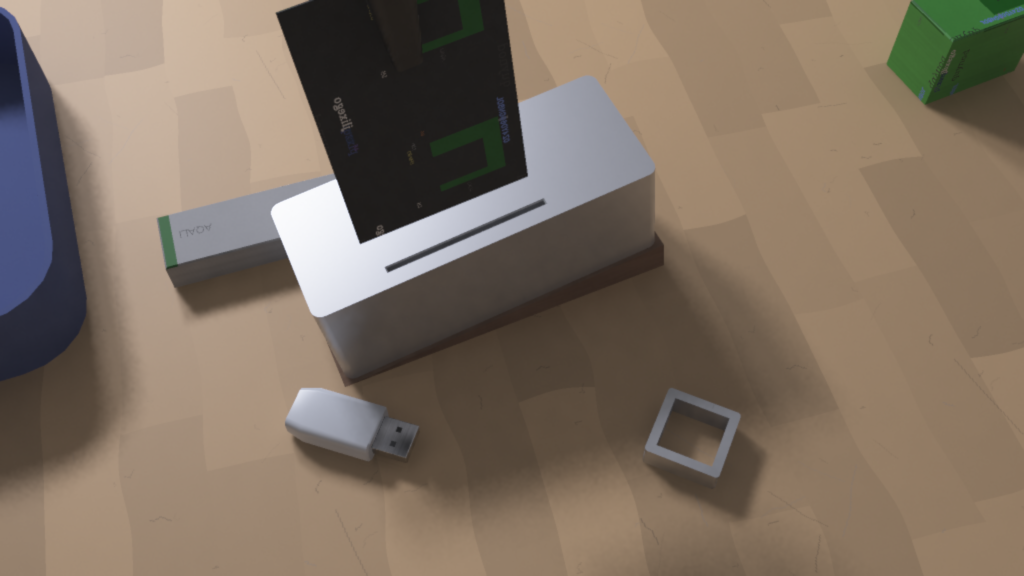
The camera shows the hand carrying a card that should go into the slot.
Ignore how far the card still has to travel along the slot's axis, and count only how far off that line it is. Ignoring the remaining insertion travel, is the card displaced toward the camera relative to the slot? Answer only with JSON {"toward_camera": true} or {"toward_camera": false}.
{"toward_camera": true}

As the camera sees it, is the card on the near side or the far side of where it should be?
the near side

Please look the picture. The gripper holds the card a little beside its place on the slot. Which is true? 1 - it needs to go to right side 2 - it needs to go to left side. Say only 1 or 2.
1

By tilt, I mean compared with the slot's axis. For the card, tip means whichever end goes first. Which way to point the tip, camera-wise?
Away from the camera.

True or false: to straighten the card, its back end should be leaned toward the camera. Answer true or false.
true

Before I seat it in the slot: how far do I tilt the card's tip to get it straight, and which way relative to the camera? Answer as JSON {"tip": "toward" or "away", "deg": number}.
{"tip": "away", "deg": 3}
